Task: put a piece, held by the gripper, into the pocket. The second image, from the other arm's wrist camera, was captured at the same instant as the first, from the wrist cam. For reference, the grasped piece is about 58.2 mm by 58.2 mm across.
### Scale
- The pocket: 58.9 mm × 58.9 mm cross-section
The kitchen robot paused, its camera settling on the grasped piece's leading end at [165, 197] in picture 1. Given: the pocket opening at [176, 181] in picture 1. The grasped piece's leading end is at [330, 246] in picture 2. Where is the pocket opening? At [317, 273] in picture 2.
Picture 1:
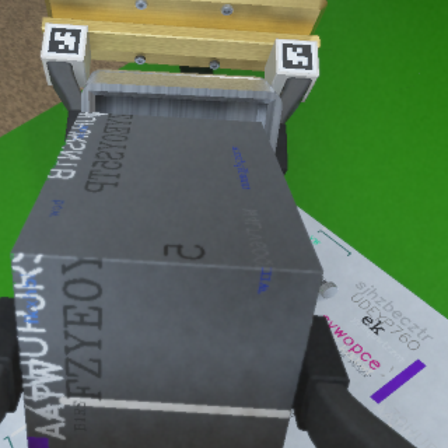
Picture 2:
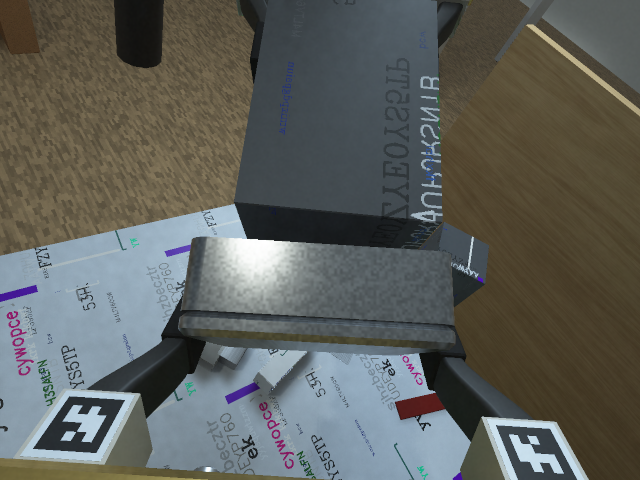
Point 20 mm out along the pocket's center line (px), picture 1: [178, 205]
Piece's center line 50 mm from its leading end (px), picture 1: [162, 282]
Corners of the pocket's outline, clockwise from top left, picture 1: [94, 96], [269, 104], [247, 255], [94, 249]
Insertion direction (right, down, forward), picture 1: [0.00, -0.44, 0.90]
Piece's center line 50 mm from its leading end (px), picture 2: [339, 125]
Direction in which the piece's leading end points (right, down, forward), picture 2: [-0.08, 0.94, -0.34]
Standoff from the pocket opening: 10 mm
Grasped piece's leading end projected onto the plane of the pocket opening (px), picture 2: [329, 275]
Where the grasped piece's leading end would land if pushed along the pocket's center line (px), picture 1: [164, 185]

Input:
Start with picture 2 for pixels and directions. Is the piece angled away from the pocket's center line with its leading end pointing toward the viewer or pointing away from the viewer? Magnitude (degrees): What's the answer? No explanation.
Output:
Toward, 2.3°

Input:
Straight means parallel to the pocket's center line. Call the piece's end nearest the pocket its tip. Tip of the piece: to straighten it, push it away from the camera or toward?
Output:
Away

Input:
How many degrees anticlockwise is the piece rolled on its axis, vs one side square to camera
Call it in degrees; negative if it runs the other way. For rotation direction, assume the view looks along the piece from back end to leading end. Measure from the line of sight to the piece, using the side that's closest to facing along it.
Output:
3.0

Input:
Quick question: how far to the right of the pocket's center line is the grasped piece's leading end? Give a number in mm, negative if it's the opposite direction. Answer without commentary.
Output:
4

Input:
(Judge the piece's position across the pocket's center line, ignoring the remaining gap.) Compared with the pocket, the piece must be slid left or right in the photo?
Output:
Left

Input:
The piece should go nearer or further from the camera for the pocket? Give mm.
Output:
Nearer, 2 mm.

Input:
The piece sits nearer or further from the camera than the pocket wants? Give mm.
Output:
Further, 2 mm.

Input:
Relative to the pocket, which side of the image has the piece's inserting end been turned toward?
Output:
Left

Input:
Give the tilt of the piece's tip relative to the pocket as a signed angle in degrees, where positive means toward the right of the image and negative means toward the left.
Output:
-1.8°
